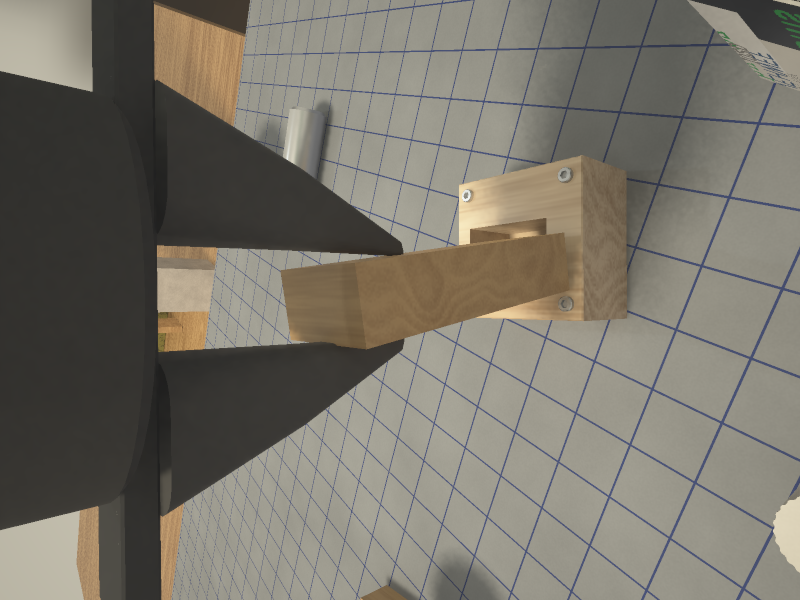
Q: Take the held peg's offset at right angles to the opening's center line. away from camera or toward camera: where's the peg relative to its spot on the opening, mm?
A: toward camera, 11 mm
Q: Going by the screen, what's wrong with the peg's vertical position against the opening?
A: It's low
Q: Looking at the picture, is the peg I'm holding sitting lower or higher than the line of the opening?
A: lower
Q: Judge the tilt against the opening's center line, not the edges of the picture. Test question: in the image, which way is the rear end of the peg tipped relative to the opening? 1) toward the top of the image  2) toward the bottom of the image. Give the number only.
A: 2
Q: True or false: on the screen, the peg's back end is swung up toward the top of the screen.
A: False
